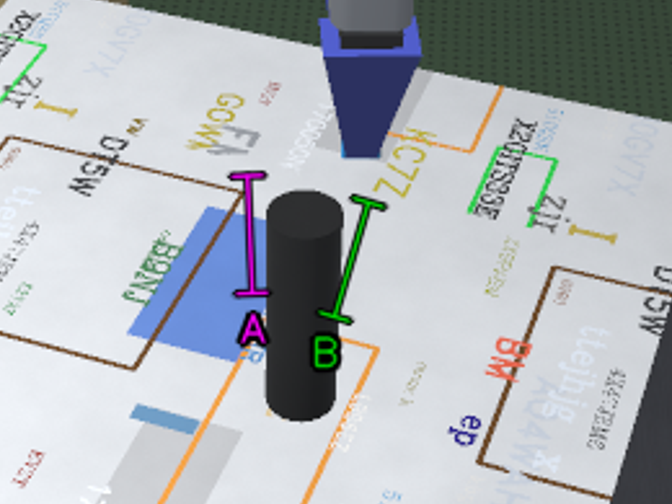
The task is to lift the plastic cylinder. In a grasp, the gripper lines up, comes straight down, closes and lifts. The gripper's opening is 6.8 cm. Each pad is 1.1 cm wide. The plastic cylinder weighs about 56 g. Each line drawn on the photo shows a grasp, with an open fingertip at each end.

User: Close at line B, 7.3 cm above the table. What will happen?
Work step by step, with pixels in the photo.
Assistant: Open fingertips: (334, 316) and (368, 202)
Way in: clear.
The fingers overlap it by 2.3 cm from their tips.
They meet a corner or a slope.
That's too steep for friction to hold.
Answer: It slips out as the fingers close.
